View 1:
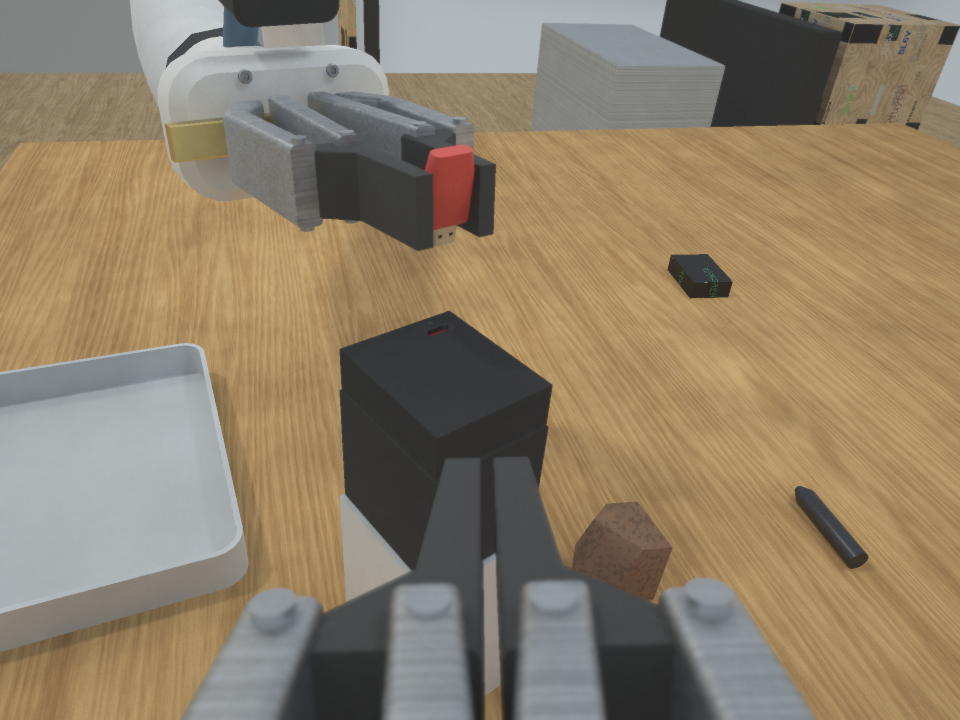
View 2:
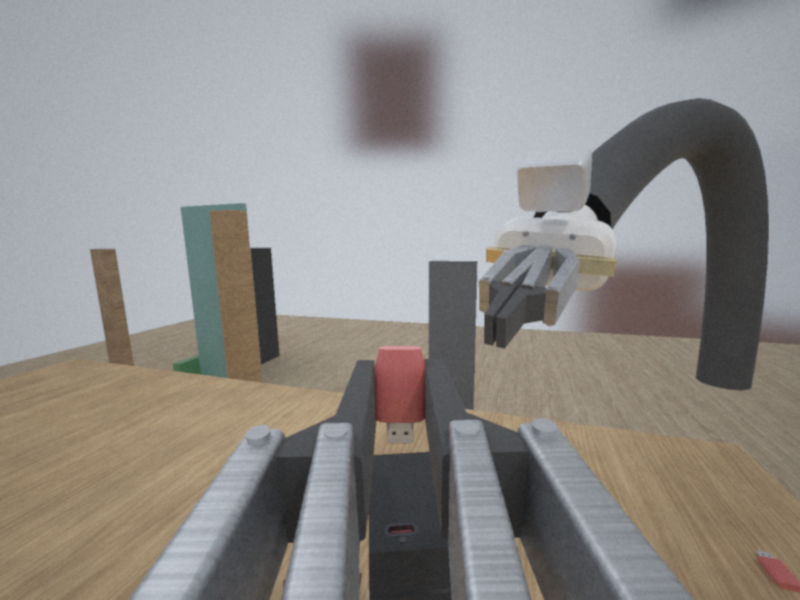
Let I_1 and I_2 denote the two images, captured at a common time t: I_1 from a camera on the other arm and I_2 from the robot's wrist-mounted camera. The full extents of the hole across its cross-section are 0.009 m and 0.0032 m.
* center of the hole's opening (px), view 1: (438, 330)
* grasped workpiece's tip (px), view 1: (442, 243)
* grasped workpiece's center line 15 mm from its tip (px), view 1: (446, 196)
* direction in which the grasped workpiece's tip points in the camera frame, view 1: [-0.12, 0.75, 0.65]
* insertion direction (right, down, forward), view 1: [-0.07, 0.82, 0.57]
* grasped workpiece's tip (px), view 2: (400, 442)
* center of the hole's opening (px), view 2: (401, 529)
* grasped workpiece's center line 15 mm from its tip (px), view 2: (400, 393)
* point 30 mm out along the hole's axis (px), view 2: (400, 442)
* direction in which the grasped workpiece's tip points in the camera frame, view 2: [0.00, 1.00, 0.07]
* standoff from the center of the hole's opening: 30.2 mm
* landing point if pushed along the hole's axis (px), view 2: (401, 529)
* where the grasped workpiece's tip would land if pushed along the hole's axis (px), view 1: (438, 330)
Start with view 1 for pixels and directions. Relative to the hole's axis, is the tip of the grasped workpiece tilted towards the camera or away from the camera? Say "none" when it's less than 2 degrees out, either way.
away
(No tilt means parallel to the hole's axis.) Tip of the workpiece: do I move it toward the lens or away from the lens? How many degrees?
Toward the lens, 6°
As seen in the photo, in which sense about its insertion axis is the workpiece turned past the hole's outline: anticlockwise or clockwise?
clockwise
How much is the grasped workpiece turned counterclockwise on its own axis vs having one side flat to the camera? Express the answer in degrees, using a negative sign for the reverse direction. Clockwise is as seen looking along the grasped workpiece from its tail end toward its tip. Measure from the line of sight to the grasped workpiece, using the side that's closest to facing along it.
+35
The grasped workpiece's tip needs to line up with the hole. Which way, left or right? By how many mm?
0.0 mm
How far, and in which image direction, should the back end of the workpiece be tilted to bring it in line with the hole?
3° to the left
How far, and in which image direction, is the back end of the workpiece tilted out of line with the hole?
3° to the right
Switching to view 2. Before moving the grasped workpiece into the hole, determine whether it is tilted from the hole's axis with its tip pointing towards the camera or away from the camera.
towards
